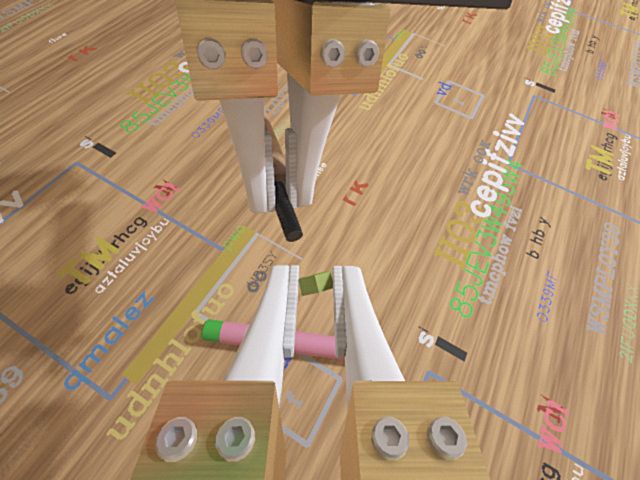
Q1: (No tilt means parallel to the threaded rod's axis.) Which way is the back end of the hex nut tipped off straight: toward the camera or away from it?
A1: The back end is tipped away from the camera.
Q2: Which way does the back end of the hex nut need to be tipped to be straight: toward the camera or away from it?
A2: The back end needs to be tipped toward the camera.
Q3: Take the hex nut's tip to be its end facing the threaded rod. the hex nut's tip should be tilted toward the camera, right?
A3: no
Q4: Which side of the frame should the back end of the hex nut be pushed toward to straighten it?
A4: Right
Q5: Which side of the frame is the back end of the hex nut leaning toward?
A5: Left
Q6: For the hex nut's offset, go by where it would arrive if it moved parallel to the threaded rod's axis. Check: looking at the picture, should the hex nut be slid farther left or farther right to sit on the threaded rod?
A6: Farther left
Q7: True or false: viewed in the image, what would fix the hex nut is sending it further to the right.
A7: False
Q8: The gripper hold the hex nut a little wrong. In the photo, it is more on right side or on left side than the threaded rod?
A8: Right side
